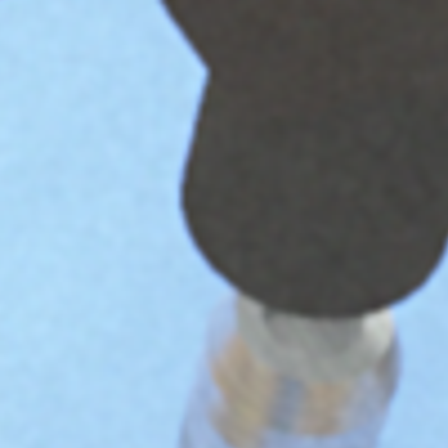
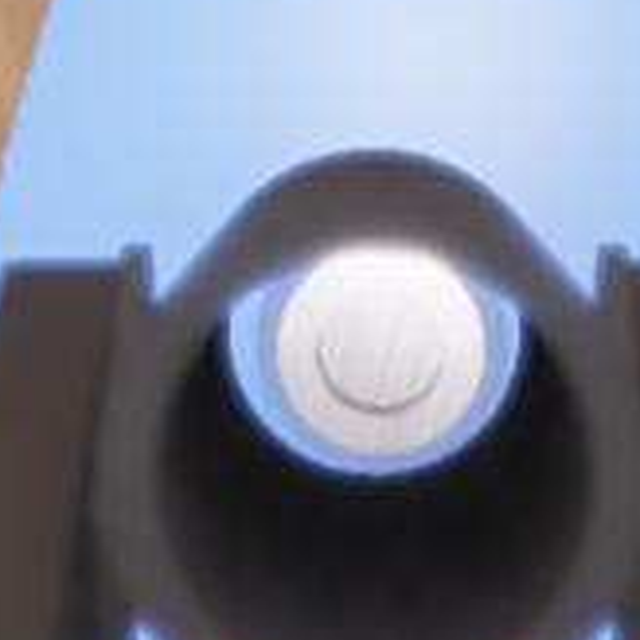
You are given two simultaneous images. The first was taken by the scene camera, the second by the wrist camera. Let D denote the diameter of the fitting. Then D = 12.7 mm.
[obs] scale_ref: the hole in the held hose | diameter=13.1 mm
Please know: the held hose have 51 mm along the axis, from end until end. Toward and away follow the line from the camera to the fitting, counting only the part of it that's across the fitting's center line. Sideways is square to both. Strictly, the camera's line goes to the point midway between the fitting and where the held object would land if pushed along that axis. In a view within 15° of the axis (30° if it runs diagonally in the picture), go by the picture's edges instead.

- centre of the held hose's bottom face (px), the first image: (314, 207)
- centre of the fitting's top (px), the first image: (313, 315)
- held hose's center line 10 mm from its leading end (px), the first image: (342, 115)
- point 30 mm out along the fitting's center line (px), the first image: (392, 47)
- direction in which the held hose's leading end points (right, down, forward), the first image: [0.04, 0.58, 0.81]
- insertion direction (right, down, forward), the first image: [0.05, 0.57, 0.82]
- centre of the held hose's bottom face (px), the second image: (374, 329)
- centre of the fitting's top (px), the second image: (380, 351)
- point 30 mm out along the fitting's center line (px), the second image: (365, 422)
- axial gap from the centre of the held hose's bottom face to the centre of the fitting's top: 10.5 mm
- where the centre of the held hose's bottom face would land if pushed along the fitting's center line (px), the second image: (379, 310)
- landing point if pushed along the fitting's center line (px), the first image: (289, 295)
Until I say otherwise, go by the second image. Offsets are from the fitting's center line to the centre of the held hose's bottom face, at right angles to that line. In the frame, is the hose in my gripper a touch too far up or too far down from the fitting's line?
up
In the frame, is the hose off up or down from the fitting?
up
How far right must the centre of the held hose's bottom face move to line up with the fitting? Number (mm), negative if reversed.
0.1
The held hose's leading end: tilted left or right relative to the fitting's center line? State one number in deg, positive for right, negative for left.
-1
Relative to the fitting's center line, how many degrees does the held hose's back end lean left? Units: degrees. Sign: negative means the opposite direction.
-1
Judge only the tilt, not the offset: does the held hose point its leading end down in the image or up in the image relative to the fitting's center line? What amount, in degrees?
0°
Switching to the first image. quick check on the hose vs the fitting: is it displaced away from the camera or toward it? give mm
away from the camera, 1.0 mm
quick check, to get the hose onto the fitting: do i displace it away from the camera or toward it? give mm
toward the camera, 1.0 mm
